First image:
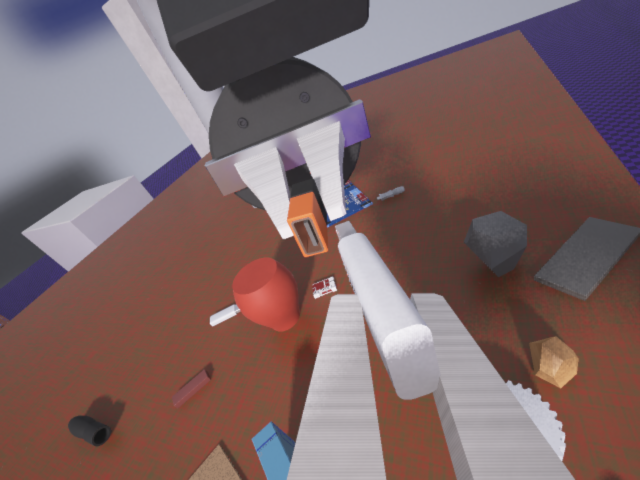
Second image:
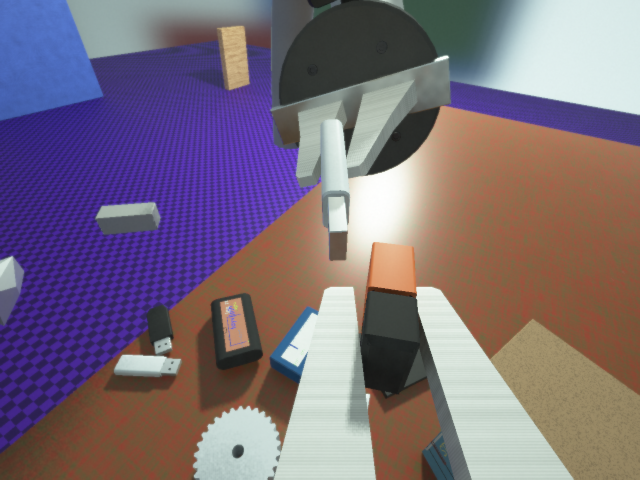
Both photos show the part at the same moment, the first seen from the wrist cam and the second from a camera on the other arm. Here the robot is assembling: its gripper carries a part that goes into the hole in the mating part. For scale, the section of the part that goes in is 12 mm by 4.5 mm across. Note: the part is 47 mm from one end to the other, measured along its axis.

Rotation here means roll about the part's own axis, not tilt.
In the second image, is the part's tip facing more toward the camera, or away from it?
Toward
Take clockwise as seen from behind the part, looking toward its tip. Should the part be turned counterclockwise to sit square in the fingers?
No
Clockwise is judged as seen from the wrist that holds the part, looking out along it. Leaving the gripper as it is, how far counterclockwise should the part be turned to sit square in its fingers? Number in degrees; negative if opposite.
-18
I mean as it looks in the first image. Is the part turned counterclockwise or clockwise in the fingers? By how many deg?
18° counterclockwise
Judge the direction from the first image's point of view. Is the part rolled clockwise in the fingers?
No
